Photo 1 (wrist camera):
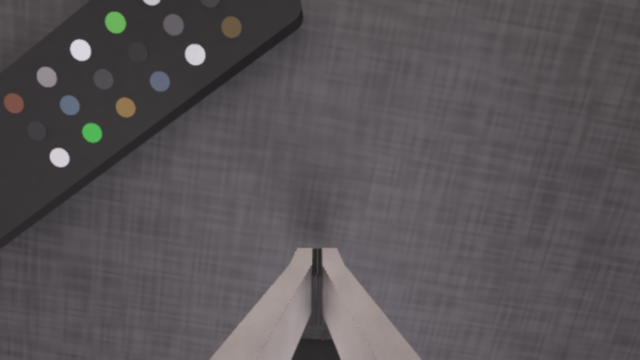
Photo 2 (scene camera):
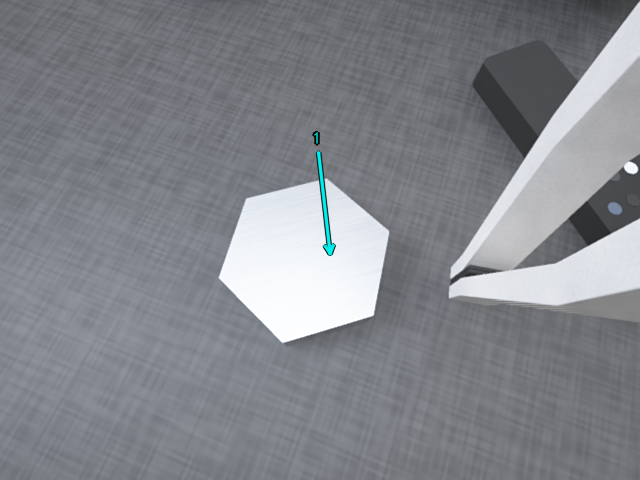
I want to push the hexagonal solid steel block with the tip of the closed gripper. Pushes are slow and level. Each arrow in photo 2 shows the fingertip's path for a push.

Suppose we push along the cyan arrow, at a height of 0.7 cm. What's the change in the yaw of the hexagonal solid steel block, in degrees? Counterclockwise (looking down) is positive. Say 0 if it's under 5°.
-26
